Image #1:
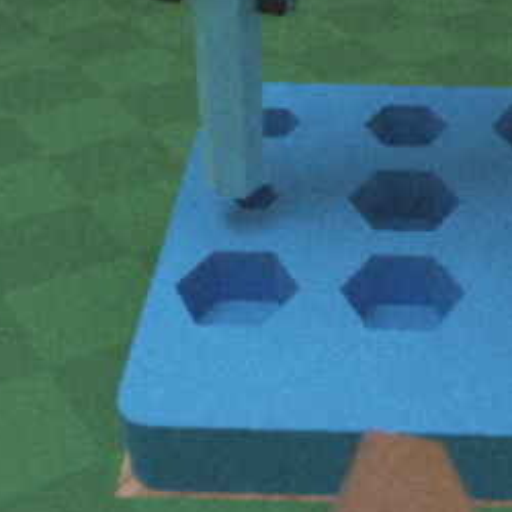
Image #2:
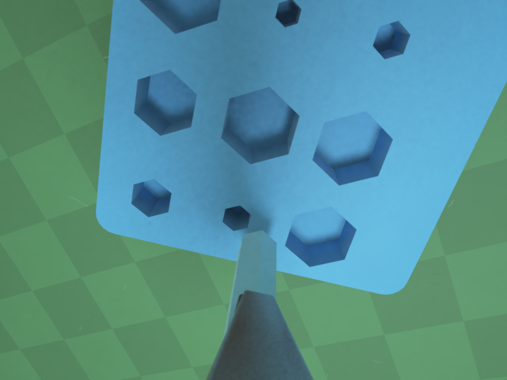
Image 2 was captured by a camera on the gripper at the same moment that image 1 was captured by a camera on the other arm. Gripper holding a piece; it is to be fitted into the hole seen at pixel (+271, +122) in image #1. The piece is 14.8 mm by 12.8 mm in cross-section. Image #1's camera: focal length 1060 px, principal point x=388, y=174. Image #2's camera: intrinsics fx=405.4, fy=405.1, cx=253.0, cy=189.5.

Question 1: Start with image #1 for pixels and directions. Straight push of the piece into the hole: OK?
No. Swing the piece's rear end 2° left, pivoting on its tip. Move the piece 10.9 mm right and 42.8 mm away from the camera. Then slide it straight in.

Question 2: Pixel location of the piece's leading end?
x=234, y=184

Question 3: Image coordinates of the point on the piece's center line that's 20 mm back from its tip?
x=231, y=114

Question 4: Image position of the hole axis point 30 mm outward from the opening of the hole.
x=264, y=28

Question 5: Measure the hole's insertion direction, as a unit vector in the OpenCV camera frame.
[-0.01, 0.80, 0.60]

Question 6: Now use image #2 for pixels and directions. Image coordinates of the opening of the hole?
x=151, y=198

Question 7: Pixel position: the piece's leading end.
x=257, y=245

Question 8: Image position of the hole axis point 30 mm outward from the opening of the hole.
x=125, y=238

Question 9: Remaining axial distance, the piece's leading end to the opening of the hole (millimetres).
11.1 mm

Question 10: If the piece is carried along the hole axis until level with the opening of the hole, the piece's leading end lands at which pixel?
x=258, y=230

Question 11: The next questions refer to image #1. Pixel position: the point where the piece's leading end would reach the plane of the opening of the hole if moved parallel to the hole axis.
x=237, y=219
